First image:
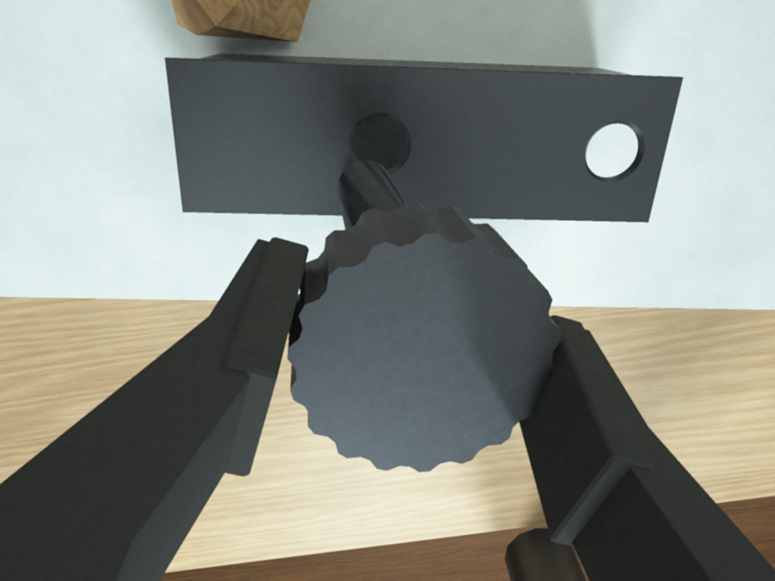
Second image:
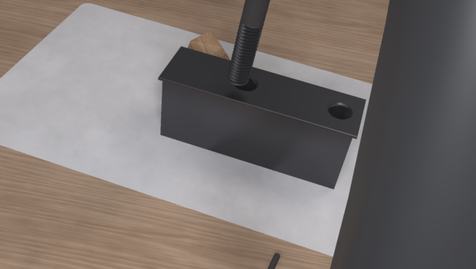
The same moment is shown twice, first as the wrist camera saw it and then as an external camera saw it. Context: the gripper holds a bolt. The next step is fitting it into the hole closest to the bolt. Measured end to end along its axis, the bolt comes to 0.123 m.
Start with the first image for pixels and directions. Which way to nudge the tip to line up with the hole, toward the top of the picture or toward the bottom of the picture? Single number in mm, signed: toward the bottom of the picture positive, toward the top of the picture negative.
-12.4
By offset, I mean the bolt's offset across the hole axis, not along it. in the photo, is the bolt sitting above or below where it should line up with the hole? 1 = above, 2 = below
2
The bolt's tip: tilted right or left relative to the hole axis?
left
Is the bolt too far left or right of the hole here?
left
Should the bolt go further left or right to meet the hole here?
right
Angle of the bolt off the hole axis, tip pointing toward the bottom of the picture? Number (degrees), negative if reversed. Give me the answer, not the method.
0
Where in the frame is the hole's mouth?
[379, 145]
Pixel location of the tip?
[364, 185]
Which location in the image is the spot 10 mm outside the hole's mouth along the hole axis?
[380, 150]
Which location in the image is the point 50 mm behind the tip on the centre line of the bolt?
[380, 230]
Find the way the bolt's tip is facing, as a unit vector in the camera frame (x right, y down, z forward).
[-0.12, -0.42, 0.90]
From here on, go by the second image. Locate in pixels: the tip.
[237, 79]
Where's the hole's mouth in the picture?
[245, 83]
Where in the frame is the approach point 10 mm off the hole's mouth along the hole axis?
[247, 74]
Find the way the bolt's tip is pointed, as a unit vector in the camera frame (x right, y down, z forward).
[-0.20, 0.70, 0.68]
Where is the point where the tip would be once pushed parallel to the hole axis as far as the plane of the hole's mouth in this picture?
[236, 89]
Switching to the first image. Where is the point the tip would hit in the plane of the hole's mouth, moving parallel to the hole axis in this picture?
[364, 178]
